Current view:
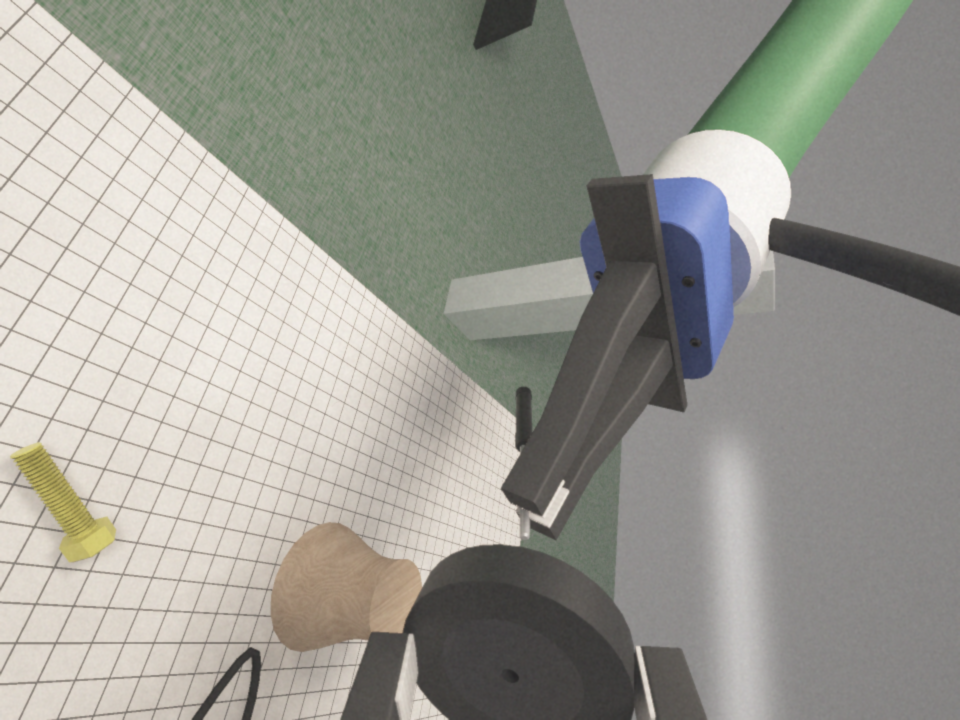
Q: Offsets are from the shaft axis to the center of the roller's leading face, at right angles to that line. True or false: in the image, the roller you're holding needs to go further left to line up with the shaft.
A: False
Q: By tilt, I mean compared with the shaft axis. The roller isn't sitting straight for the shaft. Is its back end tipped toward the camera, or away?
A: Toward
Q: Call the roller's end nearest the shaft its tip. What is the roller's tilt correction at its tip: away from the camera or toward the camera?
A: The tip needs 7.3° toward the camera.
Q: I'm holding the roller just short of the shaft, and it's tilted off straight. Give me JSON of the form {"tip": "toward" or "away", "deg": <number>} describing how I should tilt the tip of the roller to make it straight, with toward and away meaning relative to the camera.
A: {"tip": "toward", "deg": 7.3}
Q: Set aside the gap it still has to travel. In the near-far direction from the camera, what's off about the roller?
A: It's too near the camera.
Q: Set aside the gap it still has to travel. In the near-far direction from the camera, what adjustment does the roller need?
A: Move it farther from the camera.
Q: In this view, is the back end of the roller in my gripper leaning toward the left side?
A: Yes
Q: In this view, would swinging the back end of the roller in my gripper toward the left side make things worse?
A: Yes
